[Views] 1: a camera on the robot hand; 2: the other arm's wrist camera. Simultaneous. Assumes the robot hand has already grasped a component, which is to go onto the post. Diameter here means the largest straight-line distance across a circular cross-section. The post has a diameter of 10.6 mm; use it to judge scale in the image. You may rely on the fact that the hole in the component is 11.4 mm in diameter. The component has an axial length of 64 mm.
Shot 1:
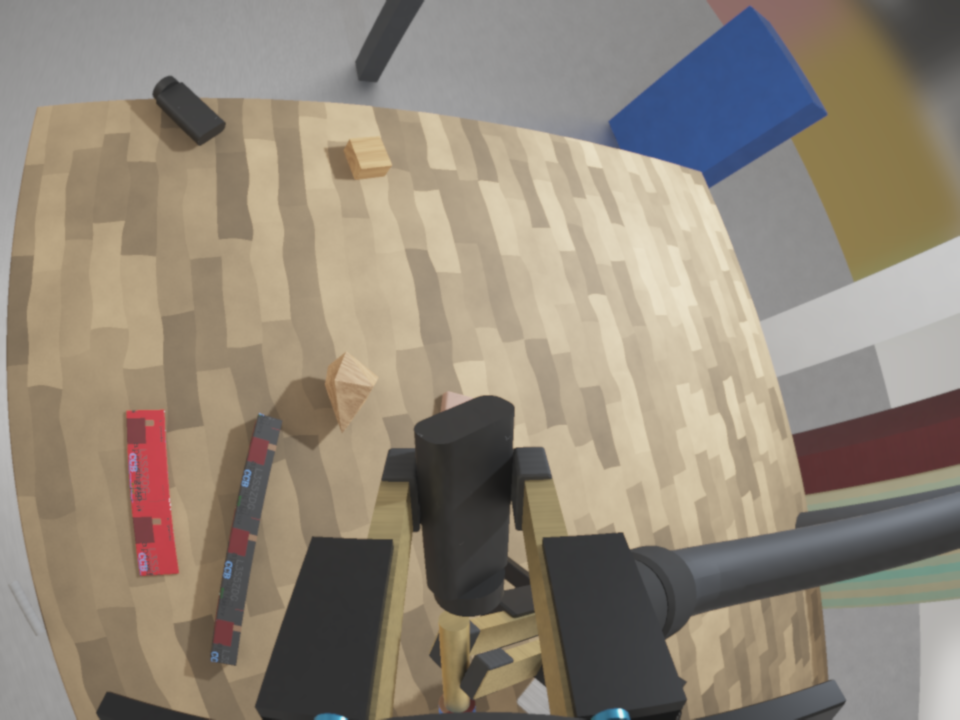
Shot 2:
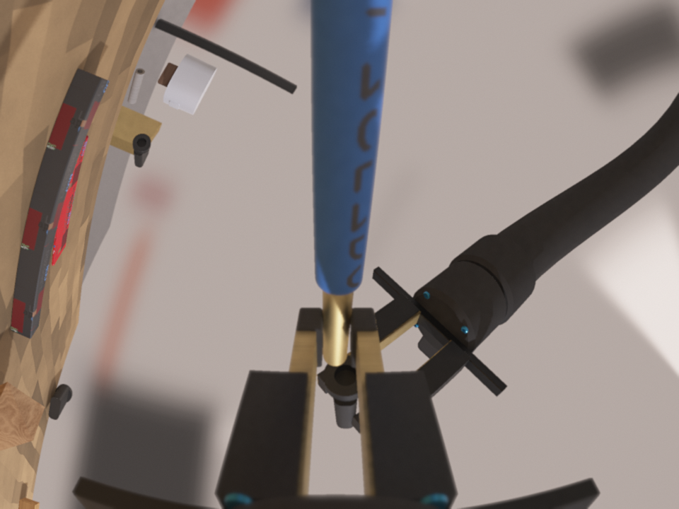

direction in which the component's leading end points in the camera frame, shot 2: [-0.03, -0.64, -0.77]
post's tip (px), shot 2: [334, 355]
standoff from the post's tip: 1.9 cm
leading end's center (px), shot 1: [468, 590]
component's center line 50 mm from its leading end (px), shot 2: [346, 402]
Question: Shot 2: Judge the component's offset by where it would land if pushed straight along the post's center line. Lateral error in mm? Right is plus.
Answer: 6 mm
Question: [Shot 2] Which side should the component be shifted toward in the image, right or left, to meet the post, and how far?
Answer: Left, 6 mm
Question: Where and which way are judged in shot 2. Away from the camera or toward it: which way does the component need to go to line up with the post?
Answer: away
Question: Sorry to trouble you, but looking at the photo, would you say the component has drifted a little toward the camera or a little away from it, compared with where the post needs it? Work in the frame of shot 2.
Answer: toward
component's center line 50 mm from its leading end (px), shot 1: [466, 464]
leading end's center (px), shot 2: [345, 375]
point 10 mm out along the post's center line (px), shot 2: [334, 364]
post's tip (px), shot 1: [454, 619]
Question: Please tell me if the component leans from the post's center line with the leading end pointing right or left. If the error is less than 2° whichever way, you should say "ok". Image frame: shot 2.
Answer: left
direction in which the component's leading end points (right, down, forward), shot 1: [0.00, 0.91, 0.41]
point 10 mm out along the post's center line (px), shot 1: [453, 600]
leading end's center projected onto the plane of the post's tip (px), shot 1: [468, 627]
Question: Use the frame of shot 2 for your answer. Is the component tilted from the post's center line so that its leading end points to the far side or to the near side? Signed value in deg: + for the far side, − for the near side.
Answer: -3
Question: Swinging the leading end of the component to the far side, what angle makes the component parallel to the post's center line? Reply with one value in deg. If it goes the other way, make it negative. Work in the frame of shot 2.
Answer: 3
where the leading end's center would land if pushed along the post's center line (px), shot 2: [347, 358]
